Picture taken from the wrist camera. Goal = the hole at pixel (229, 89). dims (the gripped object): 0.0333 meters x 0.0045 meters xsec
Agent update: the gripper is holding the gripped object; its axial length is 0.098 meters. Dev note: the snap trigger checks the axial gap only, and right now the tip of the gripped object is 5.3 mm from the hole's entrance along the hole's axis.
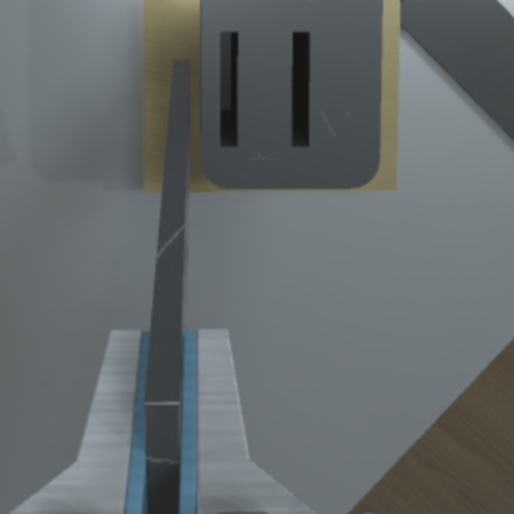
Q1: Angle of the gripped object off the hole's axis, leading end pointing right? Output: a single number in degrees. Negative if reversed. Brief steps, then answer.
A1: Leading end at [182, 112]
50 mm back along its center line: [176, 238]
If it were straight, that would be at [175, 181]
The difference has a component of 0.1 px left
At about 4.89 px/mm, that's 0.1 / 4.89 = 0.0 mm
Its back end leans asin(0.0 / 50) = 0° that way
=> 0
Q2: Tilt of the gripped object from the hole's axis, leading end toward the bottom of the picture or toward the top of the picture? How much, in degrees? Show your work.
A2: Leading end at [182, 112]
50 mm back along its center line: [176, 238]
If it were straight, that would be at [175, 181]
The difference has a component of 61.1 px toward the bottom of the picture
At about 4.77 px/mm, that's 61.1 / 4.77 = 12.8 mm
Its back end leans asin(12.8 / 50) = 15° that way, so its leading end points toward the top of the picture
=> up, 15°
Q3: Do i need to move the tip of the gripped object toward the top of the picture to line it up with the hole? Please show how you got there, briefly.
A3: Leading end at [182, 112], hole at [229, 89]
Gap along the axis ≈ 5.3 mm
Pushed straight in, it lands at [182, 107]
Its miss has a component of 17.6 px toward the bottom of the picture
Scale that way ≈ 3.39 px/mm
Offset = 17.6 / 3.39 = 5.2 mm
=> yes
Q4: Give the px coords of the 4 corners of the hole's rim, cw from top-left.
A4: [220, 31], [238, 31], [237, 146], [219, 146]
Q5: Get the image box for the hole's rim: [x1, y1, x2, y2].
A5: [219, 31, 238, 146]
